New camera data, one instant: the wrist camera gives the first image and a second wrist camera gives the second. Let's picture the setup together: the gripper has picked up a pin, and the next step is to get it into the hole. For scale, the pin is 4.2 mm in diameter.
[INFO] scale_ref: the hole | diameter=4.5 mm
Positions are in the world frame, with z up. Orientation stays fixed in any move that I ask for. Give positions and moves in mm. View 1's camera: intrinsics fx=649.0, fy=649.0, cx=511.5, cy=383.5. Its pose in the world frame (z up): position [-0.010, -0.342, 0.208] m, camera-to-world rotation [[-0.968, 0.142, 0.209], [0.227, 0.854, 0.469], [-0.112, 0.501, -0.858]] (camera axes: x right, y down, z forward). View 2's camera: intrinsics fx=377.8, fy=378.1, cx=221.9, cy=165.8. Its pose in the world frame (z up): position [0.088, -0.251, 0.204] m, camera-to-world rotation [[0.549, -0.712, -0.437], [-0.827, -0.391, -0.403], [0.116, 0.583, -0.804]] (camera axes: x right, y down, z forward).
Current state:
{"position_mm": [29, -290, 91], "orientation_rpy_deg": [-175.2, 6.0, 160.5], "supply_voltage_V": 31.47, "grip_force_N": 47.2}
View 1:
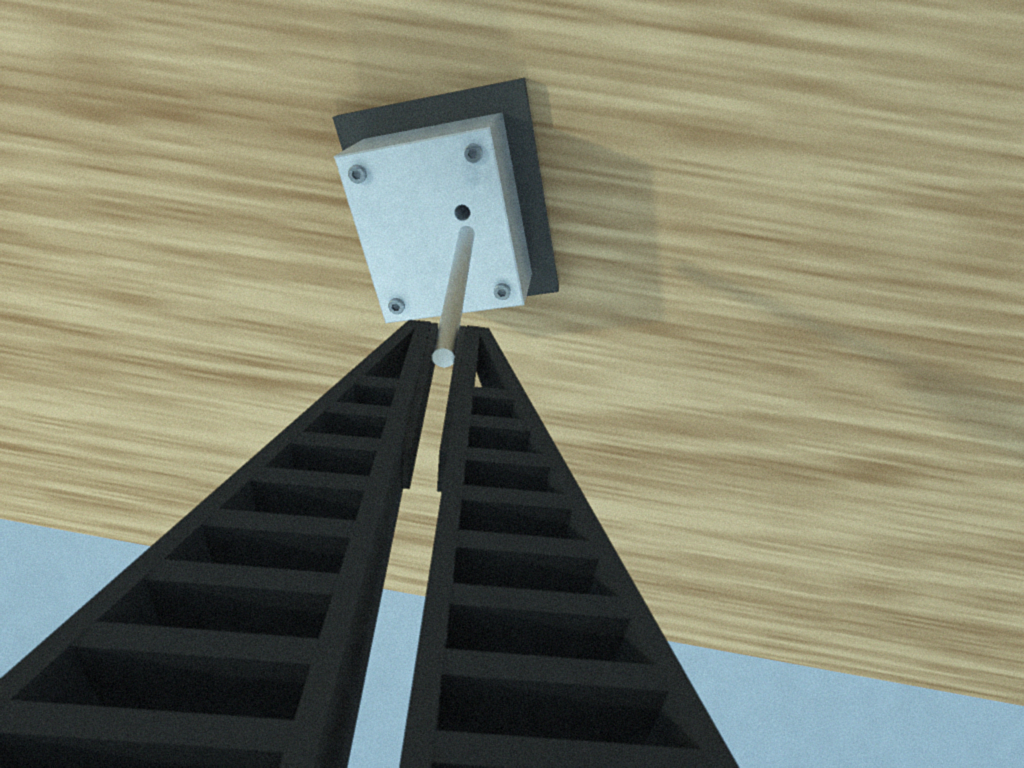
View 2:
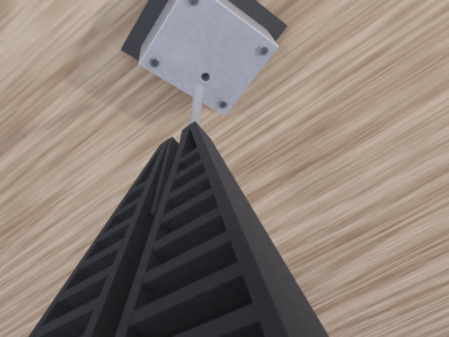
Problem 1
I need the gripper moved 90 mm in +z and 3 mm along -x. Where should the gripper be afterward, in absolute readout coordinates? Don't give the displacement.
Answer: [26, -290, 181]
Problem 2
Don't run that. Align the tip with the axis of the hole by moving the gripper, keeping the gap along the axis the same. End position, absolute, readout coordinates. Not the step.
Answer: [32, -293, 91]
